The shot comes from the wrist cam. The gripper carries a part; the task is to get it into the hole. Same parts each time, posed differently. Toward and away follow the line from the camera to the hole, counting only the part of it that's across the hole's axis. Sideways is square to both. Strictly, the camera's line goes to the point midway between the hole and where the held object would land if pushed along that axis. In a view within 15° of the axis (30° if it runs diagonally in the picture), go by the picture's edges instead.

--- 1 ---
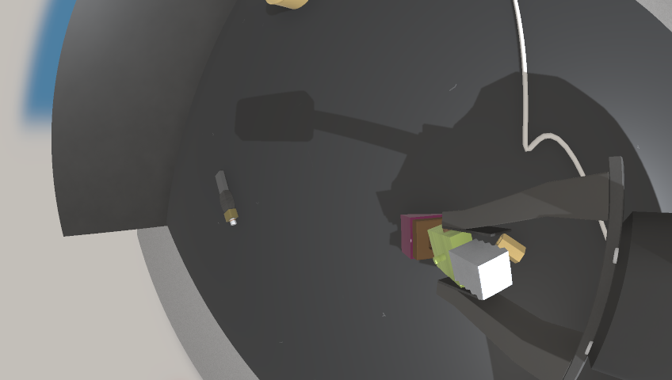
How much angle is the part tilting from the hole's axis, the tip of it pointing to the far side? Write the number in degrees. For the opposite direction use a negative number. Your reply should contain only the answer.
3
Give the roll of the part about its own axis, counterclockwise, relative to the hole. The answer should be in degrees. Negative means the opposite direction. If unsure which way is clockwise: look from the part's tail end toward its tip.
15
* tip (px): (435, 243)
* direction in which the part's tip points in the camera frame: [0.06, 0.03, 1.00]
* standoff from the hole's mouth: 0.006 m

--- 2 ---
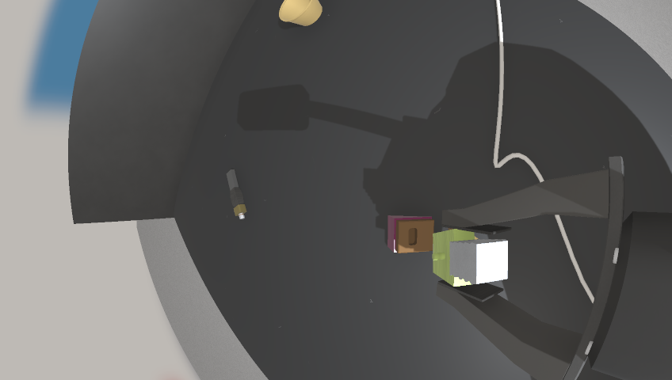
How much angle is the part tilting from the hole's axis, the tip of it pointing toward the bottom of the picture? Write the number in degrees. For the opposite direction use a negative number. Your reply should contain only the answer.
11
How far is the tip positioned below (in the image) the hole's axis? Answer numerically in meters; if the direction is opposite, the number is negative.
0.002
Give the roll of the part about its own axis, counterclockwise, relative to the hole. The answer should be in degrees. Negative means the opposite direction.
0
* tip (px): (437, 251)
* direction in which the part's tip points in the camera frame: [0.10, 0.19, 0.98]
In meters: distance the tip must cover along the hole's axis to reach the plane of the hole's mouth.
Unclear at this size: about 0.037 to 0.060 m. A closer look would settle it.

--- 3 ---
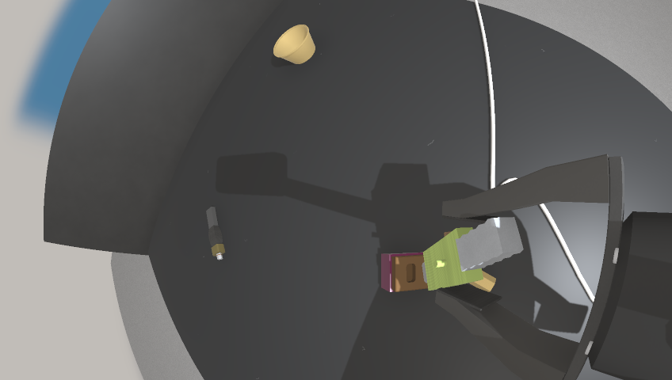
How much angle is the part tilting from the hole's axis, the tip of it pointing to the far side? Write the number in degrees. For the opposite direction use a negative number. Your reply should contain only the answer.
-1
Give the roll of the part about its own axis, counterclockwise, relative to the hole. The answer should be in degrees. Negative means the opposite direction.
0
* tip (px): (427, 272)
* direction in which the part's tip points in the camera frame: [-0.17, 0.49, 0.85]
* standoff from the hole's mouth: 0.030 m

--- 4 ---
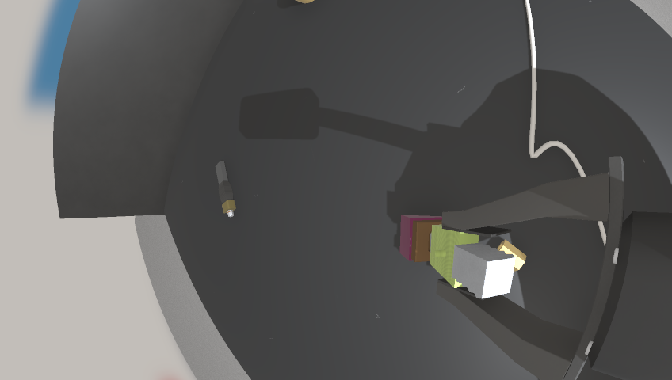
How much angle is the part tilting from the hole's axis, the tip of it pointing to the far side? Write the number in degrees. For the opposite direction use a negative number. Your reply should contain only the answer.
0
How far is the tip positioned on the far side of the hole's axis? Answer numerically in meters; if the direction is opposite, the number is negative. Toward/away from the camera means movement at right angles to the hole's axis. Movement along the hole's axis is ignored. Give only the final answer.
0.000
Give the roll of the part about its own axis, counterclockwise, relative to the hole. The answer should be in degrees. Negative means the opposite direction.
0
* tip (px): (434, 242)
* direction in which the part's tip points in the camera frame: [0.02, 0.00, 1.00]
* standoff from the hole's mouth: 0.002 m

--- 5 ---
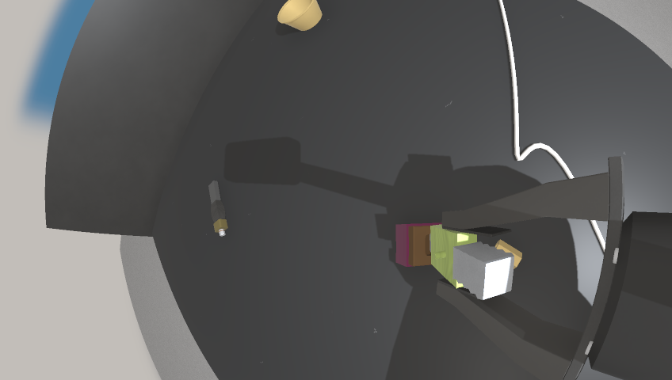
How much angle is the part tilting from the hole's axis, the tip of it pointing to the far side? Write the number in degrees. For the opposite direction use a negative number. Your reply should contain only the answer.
1
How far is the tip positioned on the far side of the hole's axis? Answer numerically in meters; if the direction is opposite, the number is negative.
0.001
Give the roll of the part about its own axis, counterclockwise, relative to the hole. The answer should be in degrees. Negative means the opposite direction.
5
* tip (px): (434, 242)
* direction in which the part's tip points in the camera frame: [0.02, 0.00, 1.00]
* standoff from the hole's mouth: 0.005 m

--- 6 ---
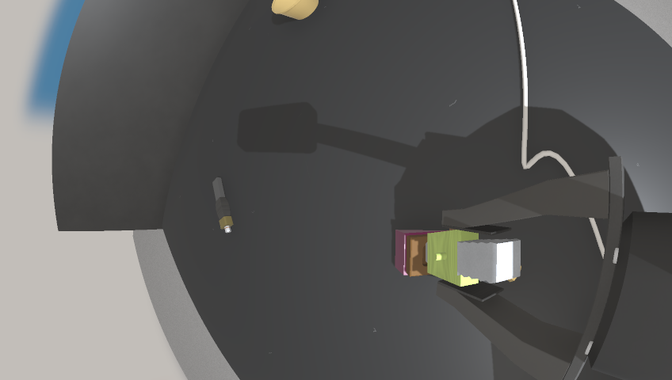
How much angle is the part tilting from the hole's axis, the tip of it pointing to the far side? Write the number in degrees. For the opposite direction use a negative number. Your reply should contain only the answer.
-2
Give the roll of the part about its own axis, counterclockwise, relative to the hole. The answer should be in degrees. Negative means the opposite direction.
-1
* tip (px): (430, 251)
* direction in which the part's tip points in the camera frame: [-0.09, 0.17, 0.98]
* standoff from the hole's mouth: 0.003 m

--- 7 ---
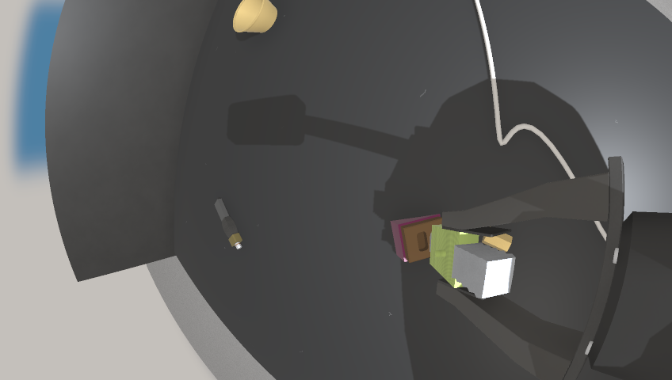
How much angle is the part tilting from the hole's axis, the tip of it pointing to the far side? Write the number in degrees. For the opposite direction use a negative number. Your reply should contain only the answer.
0
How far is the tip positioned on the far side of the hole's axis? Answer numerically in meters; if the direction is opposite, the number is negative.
0.000
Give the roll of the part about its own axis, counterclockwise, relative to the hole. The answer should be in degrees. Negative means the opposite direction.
-12
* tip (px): (434, 242)
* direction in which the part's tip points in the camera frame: [0.02, 0.00, 1.00]
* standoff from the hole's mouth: 0.020 m

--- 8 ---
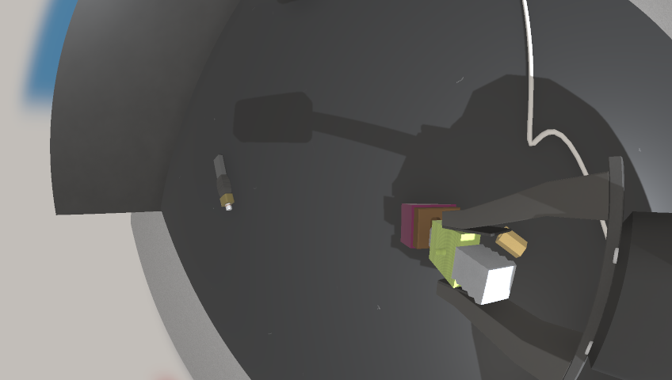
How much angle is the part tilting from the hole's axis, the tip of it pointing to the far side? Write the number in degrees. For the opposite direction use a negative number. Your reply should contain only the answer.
-2
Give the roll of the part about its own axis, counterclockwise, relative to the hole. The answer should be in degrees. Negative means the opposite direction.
0
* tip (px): (434, 236)
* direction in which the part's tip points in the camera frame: [0.00, -0.10, 1.00]
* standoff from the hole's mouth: 0.003 m
